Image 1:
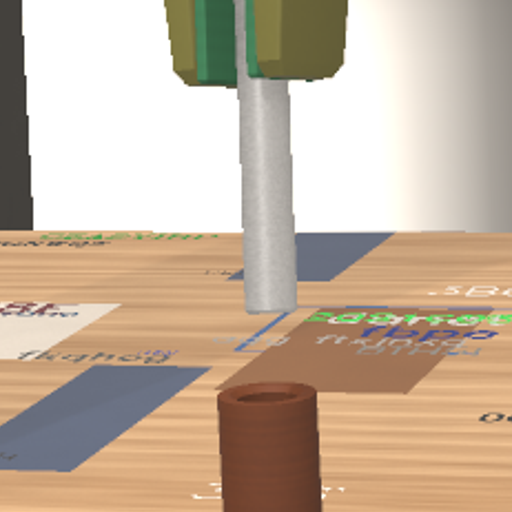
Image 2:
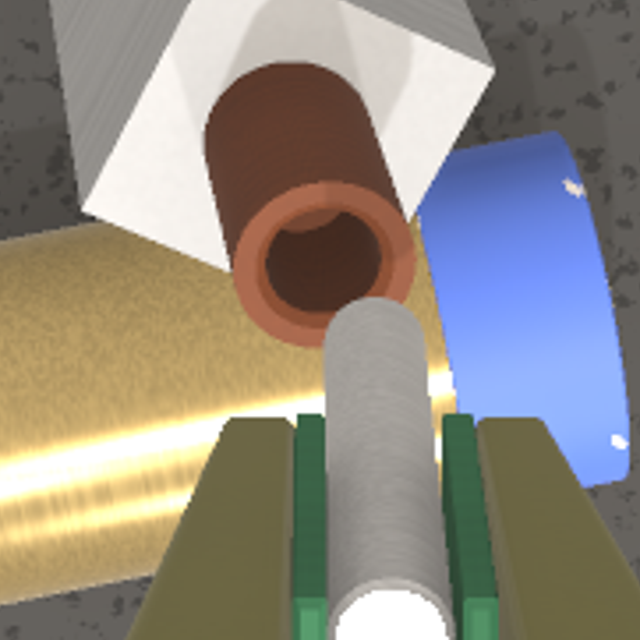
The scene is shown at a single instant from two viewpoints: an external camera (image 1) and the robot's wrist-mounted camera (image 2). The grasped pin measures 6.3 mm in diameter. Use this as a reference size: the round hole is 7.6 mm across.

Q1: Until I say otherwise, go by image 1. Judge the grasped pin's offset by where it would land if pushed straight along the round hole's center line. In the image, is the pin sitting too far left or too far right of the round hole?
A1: Right
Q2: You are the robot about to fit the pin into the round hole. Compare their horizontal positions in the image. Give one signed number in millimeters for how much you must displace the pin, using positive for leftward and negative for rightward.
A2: +1 mm
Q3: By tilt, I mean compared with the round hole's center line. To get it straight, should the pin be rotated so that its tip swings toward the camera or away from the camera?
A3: Away from the camera
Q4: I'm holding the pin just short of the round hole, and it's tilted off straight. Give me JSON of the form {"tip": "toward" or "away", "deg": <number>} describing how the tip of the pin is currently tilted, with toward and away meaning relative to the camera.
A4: {"tip": "toward", "deg": 12}
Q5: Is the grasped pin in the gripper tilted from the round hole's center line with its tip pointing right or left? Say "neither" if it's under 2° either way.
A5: neither
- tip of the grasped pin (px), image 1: (271, 313)
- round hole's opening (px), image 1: (266, 393)
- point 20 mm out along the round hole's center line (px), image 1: (258, 229)
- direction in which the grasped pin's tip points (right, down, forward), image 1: [0.04, 0.99, -0.12]
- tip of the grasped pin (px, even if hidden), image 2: (374, 343)
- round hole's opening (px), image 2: (325, 266)
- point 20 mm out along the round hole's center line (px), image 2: (367, 412)
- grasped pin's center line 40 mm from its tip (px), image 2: (387, 584)
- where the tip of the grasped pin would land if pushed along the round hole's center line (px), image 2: (352, 272)
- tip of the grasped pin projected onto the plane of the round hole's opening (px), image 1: (275, 396)
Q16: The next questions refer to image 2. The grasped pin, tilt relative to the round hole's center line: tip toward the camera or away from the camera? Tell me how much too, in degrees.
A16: away, 11°
